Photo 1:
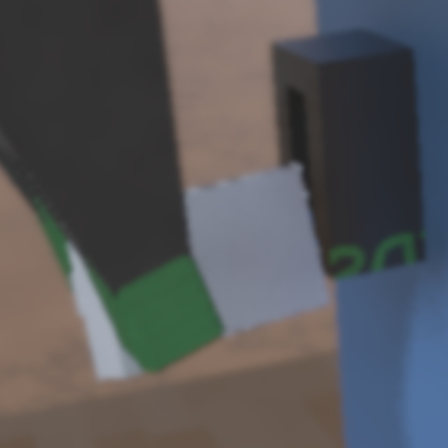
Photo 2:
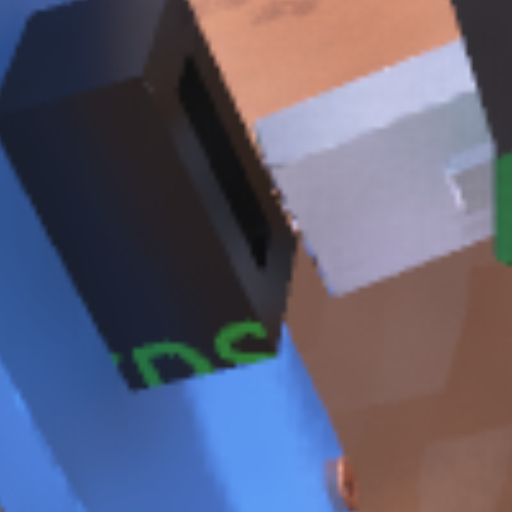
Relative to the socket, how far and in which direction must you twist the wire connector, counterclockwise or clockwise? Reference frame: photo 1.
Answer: Twist it 17° clockwise.

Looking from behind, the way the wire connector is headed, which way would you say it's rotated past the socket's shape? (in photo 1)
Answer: Counterclockwise.

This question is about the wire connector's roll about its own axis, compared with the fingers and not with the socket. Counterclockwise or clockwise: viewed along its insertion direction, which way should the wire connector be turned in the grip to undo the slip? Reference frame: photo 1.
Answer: It should be turned clockwise in the grip.

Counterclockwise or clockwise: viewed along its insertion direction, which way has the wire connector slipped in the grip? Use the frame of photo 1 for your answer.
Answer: It has slipped counterclockwise in the grip.

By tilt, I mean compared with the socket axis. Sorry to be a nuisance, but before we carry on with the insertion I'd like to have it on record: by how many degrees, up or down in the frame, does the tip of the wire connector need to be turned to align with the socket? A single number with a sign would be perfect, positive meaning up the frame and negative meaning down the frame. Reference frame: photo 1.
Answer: -3°

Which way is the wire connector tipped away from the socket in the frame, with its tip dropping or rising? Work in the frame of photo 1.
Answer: rising

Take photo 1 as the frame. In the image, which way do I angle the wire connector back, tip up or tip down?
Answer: Tip down

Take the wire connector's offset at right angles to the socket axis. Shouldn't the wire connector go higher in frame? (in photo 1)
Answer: Yes

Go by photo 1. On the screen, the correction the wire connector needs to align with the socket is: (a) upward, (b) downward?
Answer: (a) upward

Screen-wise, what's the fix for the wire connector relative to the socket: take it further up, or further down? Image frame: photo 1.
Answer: Take it further up on the screen.

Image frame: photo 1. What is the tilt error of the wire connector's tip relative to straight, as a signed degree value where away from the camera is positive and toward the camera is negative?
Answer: +12°

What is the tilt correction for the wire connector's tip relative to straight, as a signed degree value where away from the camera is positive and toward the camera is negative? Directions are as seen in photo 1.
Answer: -12°

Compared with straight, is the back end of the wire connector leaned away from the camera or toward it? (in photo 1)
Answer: Toward the camera

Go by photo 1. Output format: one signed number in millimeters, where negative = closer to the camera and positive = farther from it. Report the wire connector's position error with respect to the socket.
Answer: -1
